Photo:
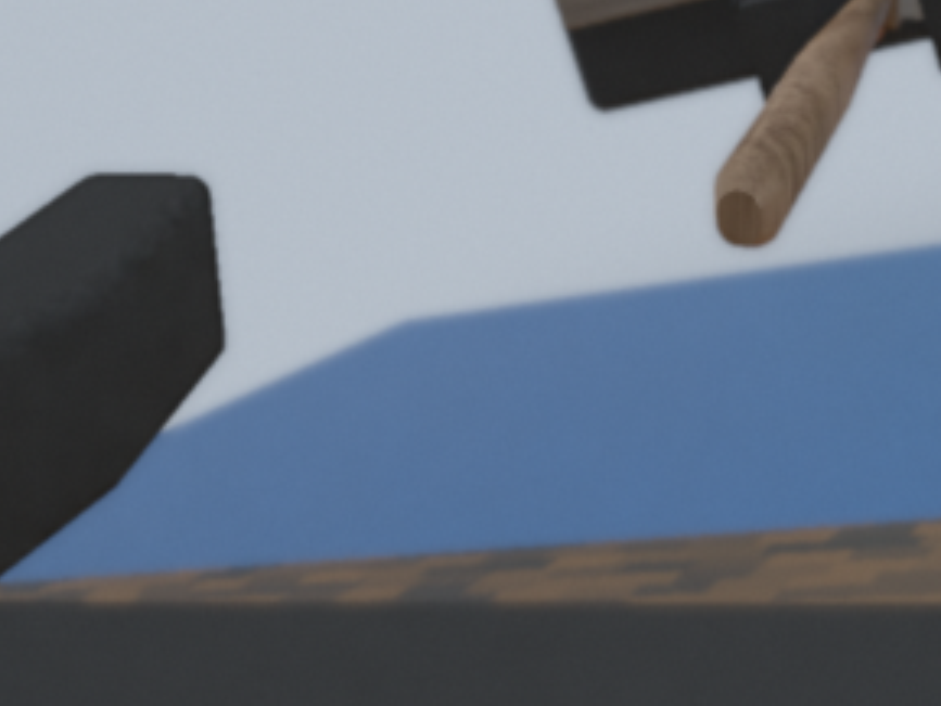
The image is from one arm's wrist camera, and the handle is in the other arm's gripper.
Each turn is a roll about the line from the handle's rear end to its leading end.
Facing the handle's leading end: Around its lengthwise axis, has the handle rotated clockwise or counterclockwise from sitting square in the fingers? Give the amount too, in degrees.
Clockwise, 17.7°
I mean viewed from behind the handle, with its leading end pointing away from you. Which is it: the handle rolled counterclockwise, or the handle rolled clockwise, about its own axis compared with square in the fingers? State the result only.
Counterclockwise
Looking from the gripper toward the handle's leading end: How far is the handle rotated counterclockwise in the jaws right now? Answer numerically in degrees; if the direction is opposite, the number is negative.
17.7
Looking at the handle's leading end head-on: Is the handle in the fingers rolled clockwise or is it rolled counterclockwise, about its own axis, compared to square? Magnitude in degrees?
Clockwise, 17.7°
